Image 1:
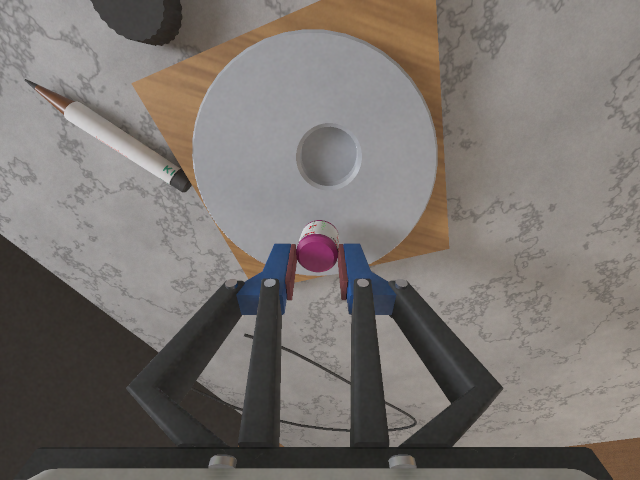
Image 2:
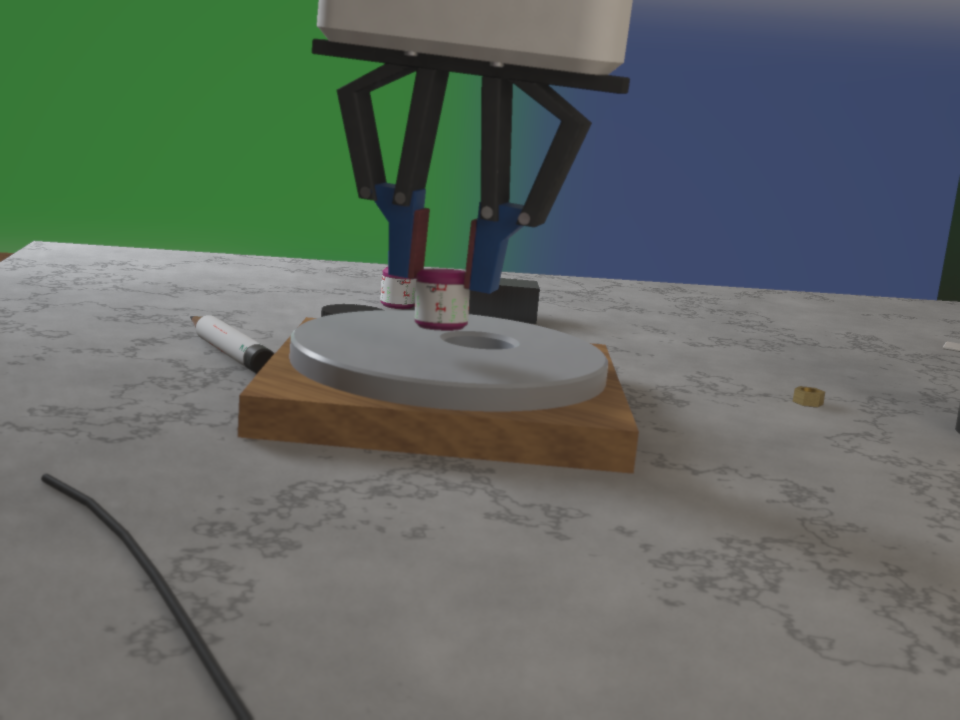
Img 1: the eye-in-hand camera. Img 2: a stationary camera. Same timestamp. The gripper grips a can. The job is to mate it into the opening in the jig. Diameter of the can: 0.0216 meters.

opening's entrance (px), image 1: [328, 159]
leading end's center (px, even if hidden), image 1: [320, 235]
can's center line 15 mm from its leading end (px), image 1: [317, 248]
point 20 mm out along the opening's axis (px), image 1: [328, 169]
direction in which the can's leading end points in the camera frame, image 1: [0.09, -0.48, 0.87]
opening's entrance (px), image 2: [479, 339]
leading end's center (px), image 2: [441, 327]
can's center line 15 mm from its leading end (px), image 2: [442, 290]
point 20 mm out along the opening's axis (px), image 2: [483, 295]
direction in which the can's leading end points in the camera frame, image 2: [-0.05, 0.98, 0.17]
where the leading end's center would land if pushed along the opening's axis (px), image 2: [438, 355]
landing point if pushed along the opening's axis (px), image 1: [321, 225]
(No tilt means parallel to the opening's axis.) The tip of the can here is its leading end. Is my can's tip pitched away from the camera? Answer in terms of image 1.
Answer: Yes.
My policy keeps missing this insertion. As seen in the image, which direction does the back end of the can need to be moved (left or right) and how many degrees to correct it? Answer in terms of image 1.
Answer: Right, 3 degrees
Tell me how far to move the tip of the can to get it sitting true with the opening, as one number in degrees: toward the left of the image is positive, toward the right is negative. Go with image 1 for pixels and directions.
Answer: 3°
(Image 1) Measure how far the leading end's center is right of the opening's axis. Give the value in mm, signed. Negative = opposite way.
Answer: -2
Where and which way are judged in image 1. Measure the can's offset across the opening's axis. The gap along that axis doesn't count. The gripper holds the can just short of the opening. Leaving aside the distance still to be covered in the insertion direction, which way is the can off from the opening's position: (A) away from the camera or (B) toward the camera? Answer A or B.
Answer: A
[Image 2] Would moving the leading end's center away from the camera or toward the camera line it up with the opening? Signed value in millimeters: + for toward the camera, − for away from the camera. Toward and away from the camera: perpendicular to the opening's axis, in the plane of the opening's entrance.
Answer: -37
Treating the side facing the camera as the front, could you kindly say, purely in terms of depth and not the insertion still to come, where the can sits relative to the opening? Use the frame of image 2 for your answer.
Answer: In front of it
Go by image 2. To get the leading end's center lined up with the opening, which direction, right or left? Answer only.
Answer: right
